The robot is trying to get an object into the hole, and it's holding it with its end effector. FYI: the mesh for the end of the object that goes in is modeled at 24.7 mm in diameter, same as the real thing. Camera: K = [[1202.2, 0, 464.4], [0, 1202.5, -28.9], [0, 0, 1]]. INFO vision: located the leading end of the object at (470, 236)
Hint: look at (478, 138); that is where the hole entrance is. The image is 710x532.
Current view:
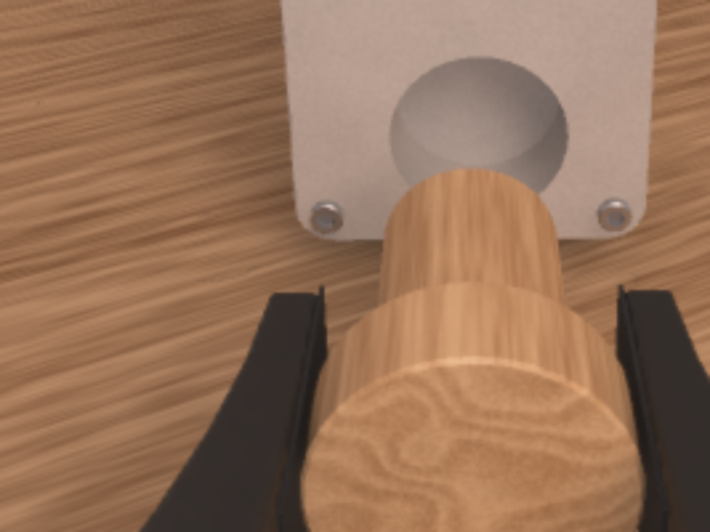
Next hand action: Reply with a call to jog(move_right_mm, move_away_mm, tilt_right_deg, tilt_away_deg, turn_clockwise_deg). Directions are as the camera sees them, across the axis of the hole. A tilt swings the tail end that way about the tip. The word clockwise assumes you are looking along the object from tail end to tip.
jog(1.5, 0.6, 0, 0, 0)
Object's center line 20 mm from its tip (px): (471, 324)
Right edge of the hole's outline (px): (568, 136)
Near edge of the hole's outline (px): (477, 57)
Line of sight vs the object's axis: 33°
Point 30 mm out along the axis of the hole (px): (481, 240)
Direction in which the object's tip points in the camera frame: [0.00, -0.36, 0.93]
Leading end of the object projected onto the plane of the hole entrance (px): (469, 135)
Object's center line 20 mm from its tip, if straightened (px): (471, 324)
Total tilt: 0°
